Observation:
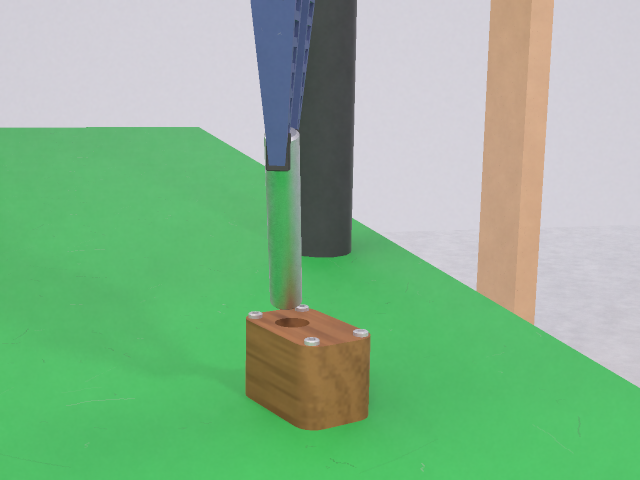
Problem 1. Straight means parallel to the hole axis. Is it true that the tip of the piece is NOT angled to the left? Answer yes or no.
yes
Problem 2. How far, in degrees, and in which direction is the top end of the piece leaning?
2° to the left
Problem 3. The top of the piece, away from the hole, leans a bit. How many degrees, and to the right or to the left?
2° to the left
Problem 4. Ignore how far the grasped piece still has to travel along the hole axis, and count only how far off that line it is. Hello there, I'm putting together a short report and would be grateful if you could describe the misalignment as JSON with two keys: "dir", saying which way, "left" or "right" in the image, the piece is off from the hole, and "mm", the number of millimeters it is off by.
{"dir": "left", "mm": 2.7}
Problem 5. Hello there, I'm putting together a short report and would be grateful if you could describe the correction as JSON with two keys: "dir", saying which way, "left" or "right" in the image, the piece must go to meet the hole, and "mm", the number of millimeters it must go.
{"dir": "right", "mm": 2.7}
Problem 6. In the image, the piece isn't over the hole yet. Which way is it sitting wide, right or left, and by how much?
Left, 2.7 mm
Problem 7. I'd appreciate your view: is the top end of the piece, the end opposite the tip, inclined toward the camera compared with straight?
Yes
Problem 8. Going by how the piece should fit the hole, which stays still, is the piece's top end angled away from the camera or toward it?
The top end is angled 21 degrees toward the camera.
